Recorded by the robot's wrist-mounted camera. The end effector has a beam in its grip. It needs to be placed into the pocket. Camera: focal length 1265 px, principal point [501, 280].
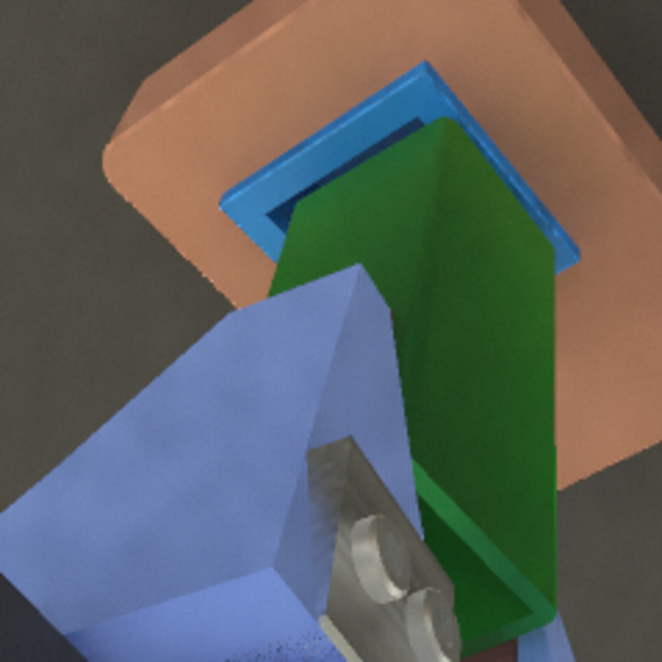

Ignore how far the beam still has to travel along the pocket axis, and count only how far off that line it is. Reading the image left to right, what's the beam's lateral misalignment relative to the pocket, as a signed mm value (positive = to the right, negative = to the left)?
+3.8 mm

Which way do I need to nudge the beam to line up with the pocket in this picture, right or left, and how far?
Left, 3.8 mm

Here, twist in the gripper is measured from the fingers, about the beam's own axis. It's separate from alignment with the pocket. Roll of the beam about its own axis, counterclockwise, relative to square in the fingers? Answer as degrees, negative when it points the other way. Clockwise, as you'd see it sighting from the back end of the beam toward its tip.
10

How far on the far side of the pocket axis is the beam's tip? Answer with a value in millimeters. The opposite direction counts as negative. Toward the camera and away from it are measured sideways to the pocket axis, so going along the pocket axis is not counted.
-4.4

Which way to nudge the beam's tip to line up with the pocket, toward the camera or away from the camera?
away
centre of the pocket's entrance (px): [400, 234]
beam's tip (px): [426, 231]
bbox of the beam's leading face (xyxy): [288, 111, 561, 337]
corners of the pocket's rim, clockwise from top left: [264, 214], [417, 115], [534, 255], [385, 340]
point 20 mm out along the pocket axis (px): [388, 310]
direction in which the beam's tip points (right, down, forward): [0.03, -0.58, 0.81]
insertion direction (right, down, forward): [0.03, -0.58, 0.81]
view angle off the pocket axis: 34°
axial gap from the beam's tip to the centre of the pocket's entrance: 4.5 mm
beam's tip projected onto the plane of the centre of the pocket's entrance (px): [428, 215]
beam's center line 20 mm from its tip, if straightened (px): [415, 309]
